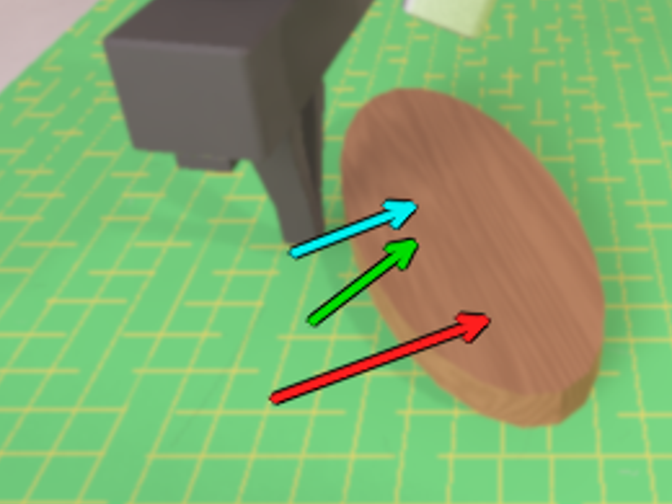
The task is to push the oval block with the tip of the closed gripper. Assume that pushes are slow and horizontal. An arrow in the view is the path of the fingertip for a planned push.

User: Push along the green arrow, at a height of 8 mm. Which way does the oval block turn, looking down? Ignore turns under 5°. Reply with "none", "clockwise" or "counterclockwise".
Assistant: none
